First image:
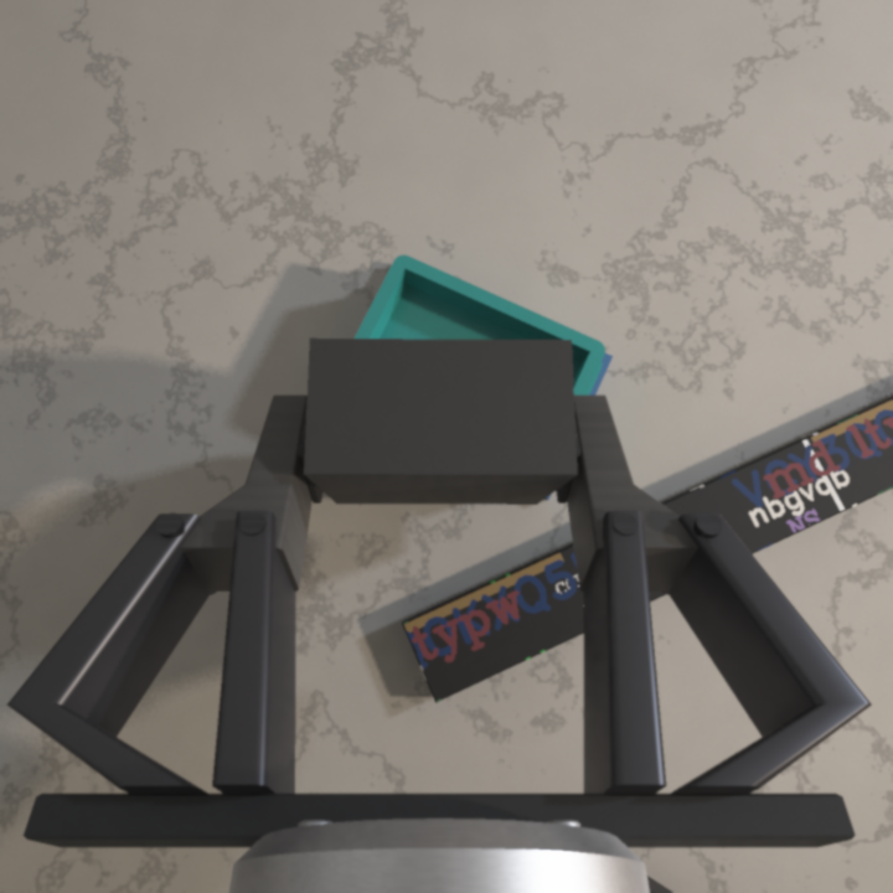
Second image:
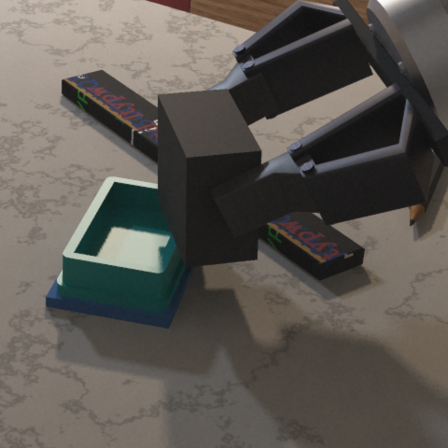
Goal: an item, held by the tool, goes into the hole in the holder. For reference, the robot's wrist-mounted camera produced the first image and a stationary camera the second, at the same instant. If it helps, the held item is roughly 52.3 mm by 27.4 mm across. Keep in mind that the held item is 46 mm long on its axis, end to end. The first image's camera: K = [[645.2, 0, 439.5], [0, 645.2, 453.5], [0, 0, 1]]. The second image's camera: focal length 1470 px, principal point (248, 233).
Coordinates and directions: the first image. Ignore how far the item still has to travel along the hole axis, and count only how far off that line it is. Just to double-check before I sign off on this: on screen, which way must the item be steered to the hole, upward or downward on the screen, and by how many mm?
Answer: Upward, 26.2 mm
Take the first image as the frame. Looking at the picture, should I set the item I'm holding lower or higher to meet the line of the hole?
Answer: higher
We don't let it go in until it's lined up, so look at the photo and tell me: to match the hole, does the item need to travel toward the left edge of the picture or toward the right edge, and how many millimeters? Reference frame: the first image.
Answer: Toward the right edge, 9.7 mm
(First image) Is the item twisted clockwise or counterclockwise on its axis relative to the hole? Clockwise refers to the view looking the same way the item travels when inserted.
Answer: counterclockwise
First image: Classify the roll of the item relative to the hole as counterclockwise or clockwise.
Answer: counterclockwise
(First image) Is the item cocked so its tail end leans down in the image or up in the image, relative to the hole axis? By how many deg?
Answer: 3 degrees up
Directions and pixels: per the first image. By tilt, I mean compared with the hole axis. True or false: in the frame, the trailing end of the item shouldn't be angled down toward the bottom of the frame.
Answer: False
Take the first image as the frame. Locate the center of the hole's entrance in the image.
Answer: (472, 359)
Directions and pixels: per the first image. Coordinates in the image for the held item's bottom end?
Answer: (437, 452)
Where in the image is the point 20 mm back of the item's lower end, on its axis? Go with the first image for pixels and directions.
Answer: (438, 435)
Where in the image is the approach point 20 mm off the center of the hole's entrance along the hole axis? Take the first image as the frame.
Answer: (477, 334)
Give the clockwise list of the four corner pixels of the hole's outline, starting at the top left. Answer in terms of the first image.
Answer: (405, 268), (590, 351), (544, 454), (354, 366)
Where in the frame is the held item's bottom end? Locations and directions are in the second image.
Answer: (205, 228)
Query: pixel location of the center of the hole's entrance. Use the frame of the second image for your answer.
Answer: (134, 222)
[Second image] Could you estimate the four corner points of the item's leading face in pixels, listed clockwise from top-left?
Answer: (157, 198), (224, 192), (257, 259), (185, 267)
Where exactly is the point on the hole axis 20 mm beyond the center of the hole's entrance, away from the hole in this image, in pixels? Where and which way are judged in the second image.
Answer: (136, 177)
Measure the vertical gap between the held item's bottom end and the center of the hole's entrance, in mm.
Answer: 1.3
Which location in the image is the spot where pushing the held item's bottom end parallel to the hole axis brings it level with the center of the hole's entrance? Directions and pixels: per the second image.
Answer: (205, 231)
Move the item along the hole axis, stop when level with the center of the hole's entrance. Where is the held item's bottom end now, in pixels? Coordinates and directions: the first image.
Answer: (437, 453)
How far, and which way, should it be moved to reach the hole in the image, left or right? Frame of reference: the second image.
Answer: 27.7 mm left
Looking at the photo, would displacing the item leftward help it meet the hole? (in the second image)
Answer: Yes
